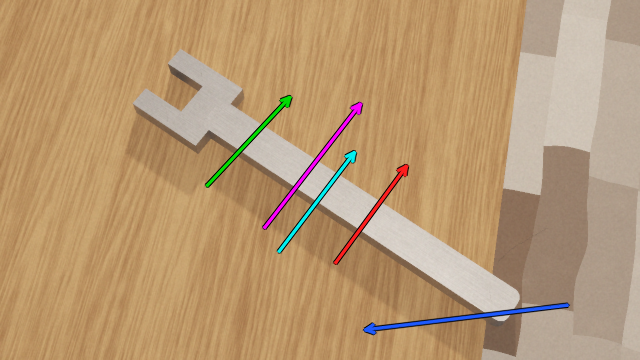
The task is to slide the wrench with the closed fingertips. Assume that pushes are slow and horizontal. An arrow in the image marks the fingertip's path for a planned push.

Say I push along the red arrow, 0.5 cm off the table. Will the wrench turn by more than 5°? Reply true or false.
true
